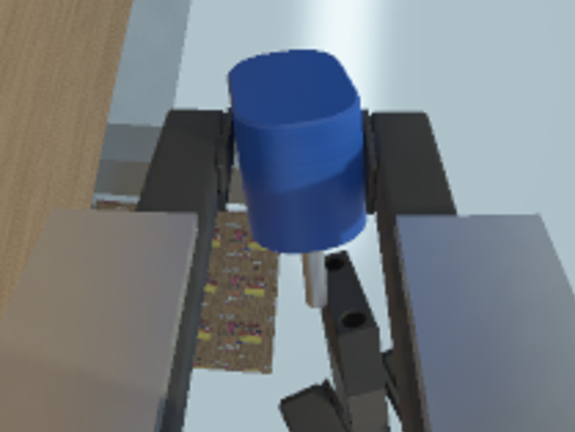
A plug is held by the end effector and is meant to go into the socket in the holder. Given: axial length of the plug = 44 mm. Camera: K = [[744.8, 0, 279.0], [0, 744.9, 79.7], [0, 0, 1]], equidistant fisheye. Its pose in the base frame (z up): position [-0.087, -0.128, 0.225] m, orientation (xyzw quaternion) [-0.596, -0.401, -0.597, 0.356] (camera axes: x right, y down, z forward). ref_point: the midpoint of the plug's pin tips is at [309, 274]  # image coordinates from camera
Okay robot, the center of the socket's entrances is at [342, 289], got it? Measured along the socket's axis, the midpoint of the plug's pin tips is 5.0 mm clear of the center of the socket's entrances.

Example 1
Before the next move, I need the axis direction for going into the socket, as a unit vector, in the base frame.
[0.98, 0.00, 0.20]
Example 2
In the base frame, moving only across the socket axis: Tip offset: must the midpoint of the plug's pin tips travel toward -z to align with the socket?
No
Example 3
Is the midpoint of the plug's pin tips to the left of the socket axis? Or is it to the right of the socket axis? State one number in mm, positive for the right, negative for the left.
-6.4
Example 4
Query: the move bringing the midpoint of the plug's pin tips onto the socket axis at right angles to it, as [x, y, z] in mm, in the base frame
[-1.3, -0.2, 6.3]
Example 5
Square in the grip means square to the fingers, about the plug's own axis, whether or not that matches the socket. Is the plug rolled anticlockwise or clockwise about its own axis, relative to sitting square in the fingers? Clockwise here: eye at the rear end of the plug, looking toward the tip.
Anticlockwise
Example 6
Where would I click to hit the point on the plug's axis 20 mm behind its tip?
[301, 194]
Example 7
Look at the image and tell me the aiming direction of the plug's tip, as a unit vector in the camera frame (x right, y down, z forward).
[0.10, 0.91, 0.40]
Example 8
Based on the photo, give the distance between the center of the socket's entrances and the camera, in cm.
16.0 cm
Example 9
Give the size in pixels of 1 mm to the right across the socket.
4.7
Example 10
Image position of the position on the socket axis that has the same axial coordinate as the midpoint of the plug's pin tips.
[339, 272]
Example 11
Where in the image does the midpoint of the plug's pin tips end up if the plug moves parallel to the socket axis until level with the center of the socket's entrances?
[312, 292]
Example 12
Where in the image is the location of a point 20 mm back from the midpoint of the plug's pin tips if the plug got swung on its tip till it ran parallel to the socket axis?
[295, 196]
